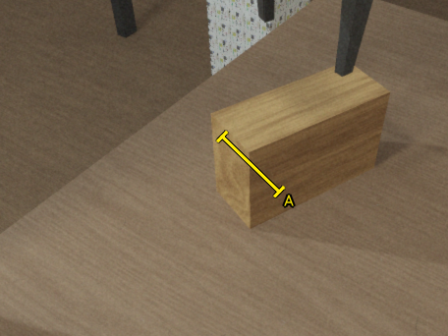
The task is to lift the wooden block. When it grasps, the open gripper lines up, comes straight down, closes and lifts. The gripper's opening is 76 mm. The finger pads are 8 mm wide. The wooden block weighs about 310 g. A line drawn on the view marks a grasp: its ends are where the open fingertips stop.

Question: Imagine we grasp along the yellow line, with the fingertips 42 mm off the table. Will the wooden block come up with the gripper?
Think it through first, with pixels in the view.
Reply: Open fingertips: (222, 136) and (279, 191)
Way in: clear.
The fingers overlap it by 37 mm from their tips.
Width at the pads: 50 mm
Once gripped, the pads press on it head-on.
Weight: about 310 g
Center of mass: (300, 143), 48 mm horizontally from the middle of where it's gripped
The pads can hold that.
Answer: Yes
